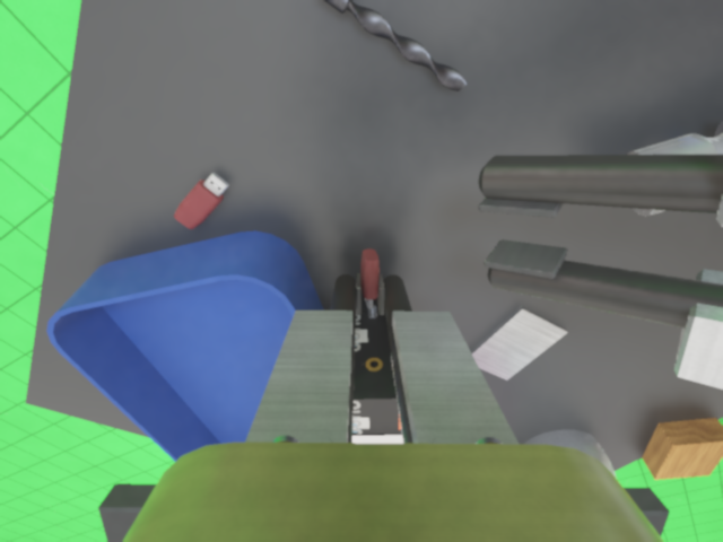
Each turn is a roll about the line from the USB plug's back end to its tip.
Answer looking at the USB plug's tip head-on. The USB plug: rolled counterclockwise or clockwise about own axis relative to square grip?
Clockwise
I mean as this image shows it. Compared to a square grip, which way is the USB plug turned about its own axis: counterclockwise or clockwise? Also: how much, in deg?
Counterclockwise, 12 degrees
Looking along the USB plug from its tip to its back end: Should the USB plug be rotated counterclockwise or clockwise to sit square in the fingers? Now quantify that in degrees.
Counterclockwise, 12 degrees
